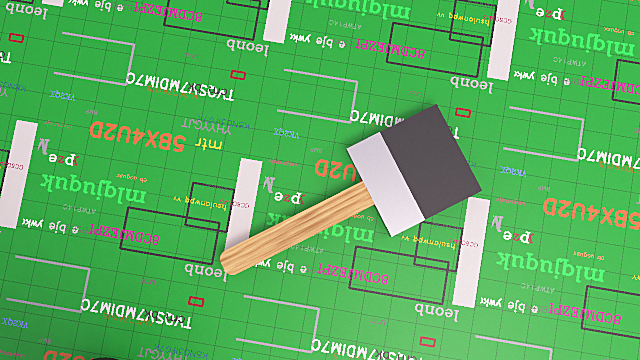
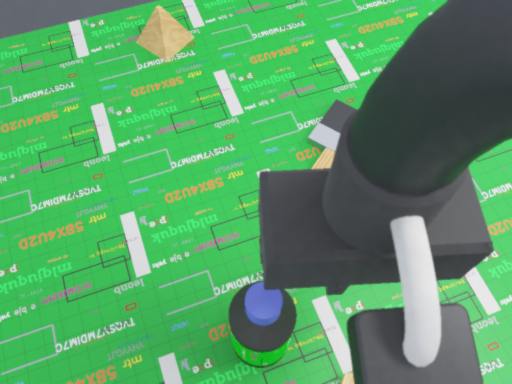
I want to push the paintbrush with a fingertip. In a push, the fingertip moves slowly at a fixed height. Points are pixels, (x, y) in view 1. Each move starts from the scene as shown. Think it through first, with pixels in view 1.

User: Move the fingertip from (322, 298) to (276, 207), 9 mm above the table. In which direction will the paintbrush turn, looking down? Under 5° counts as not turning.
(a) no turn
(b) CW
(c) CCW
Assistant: Center of mass: (374, 190)
Looking along the push, its line passes 67 mm left of the center of mass.
Pushing on the left turns it clockwise.
Answer: b

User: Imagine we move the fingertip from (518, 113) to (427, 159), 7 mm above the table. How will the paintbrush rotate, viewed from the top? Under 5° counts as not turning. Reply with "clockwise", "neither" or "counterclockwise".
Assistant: Center of mass: (374, 190)
Looking along the push, its line passes 2 mm right of the center of mass.
That leaves almost no lever to turn it.
Answer: neither
